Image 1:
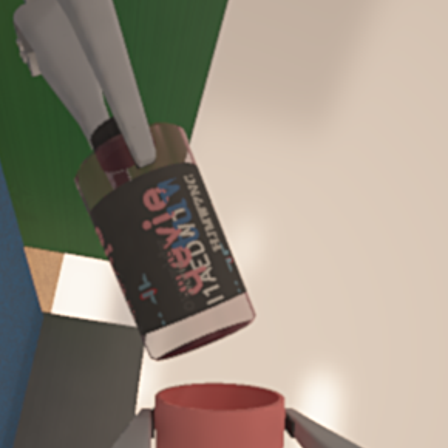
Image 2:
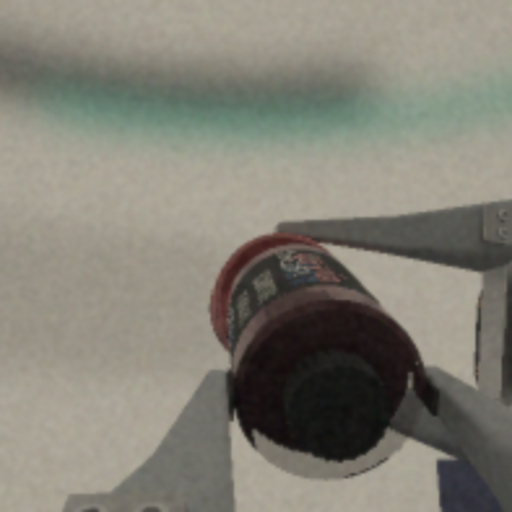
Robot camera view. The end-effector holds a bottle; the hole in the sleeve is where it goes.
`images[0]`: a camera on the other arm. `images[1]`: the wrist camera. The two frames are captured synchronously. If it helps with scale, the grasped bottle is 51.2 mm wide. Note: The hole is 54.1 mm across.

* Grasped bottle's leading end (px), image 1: [203, 340]
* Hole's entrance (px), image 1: [218, 394]
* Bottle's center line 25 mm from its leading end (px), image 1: [182, 288]
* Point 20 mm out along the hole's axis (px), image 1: [218, 351]
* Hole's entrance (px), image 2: [283, 299]
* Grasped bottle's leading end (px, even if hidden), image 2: [293, 308]
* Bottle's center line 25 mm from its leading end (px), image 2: [301, 327]
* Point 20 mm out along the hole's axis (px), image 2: [292, 293]
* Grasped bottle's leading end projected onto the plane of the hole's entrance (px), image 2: [281, 315]
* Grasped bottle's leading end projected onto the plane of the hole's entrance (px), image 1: [203, 394]
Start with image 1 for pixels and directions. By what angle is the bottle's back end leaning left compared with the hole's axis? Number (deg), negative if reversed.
22
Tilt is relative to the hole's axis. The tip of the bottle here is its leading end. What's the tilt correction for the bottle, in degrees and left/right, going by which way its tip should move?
22° left
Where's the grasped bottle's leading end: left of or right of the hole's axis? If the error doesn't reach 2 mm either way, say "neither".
Left
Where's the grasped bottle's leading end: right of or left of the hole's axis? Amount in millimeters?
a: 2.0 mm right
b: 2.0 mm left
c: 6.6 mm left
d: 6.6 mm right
c
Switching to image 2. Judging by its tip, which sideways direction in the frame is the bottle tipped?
Right
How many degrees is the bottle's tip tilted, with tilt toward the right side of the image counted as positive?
4°
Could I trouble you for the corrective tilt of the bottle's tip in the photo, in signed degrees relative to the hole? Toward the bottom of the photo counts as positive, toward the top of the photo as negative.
+22°
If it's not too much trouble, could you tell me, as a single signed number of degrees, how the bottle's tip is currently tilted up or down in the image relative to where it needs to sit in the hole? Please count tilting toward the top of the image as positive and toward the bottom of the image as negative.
+22°
